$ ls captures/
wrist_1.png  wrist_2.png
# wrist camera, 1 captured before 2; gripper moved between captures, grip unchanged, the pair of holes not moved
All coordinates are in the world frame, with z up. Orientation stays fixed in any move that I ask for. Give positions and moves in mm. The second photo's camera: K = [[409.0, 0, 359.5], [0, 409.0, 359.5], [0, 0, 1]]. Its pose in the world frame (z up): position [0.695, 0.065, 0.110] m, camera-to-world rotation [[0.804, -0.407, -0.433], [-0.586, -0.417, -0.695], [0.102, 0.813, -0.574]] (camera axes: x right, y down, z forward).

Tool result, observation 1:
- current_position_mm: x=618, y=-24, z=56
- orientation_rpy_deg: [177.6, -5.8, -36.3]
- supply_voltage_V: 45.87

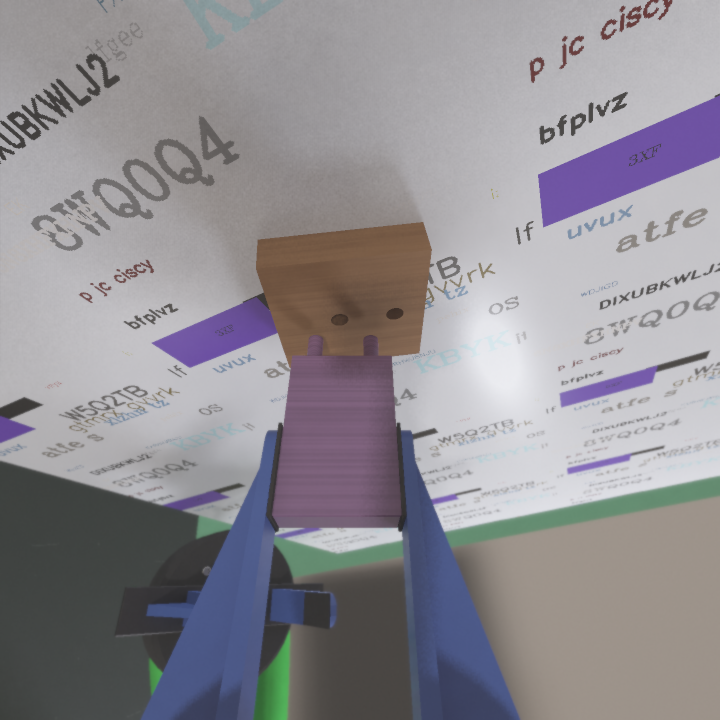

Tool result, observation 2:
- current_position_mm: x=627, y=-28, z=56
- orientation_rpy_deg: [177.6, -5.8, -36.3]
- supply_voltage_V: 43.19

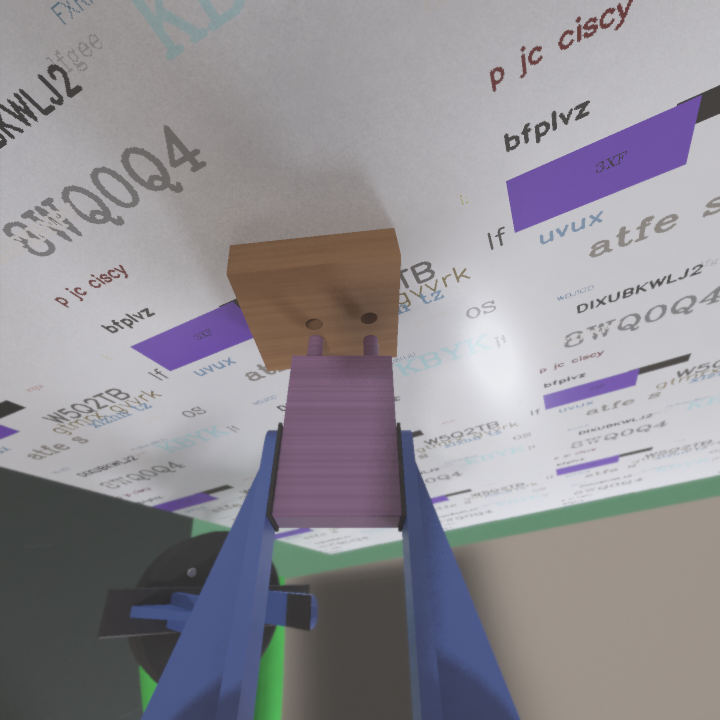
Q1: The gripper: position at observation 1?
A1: x=618, y=-24, z=56
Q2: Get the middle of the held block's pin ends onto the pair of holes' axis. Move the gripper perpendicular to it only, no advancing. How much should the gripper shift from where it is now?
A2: x=3, y=4, z=0
